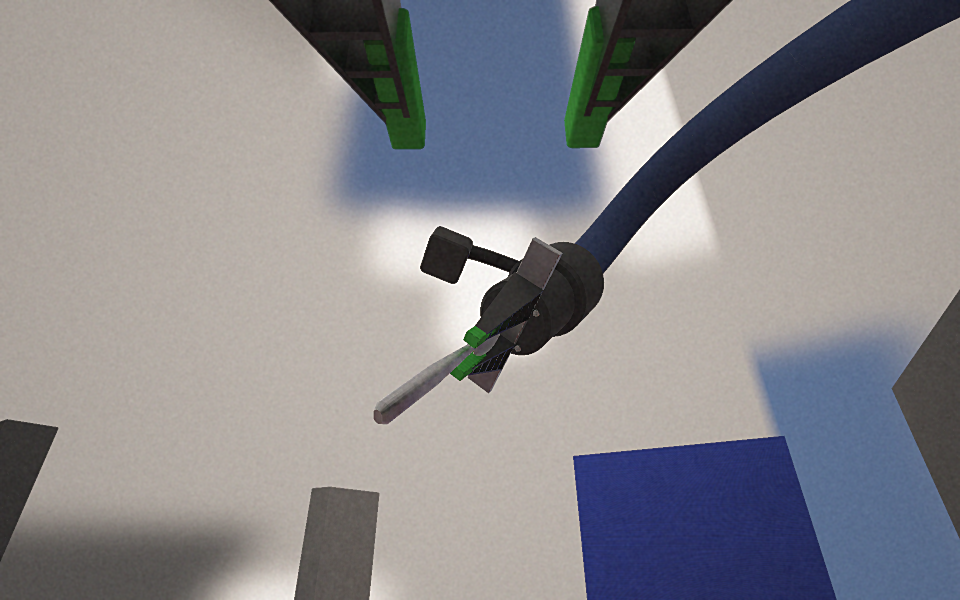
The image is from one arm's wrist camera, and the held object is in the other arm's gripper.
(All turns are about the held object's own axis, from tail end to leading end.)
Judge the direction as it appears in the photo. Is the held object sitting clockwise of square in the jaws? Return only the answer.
No
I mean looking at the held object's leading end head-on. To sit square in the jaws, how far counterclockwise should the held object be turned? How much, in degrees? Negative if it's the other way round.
-19
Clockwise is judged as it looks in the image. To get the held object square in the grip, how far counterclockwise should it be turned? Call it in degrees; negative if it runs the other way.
-19
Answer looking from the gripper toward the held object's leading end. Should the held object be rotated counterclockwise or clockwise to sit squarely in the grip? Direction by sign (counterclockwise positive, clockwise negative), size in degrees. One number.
19
